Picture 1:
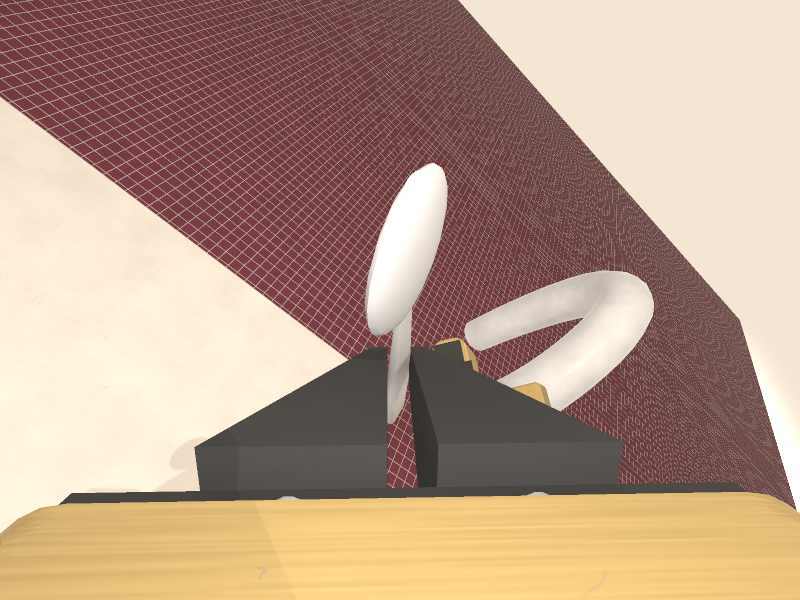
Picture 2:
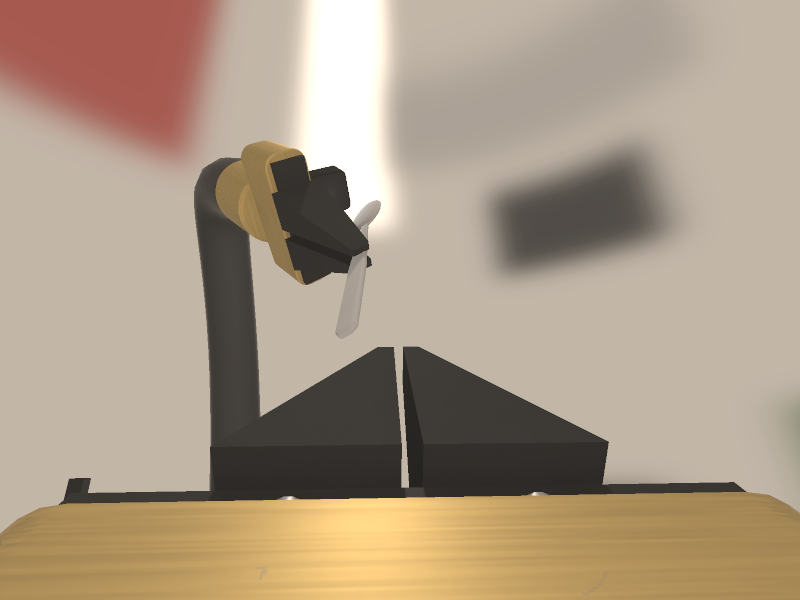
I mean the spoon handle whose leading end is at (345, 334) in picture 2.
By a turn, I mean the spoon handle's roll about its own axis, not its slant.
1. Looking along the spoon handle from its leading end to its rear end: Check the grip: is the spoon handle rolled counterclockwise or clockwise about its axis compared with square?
counterclockwise
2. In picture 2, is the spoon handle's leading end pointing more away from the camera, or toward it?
toward
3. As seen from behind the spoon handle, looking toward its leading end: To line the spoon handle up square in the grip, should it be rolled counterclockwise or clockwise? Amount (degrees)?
counterclockwise, 31 degrees
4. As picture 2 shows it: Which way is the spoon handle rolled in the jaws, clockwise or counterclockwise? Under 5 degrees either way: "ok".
counterclockwise
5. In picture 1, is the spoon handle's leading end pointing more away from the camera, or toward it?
away
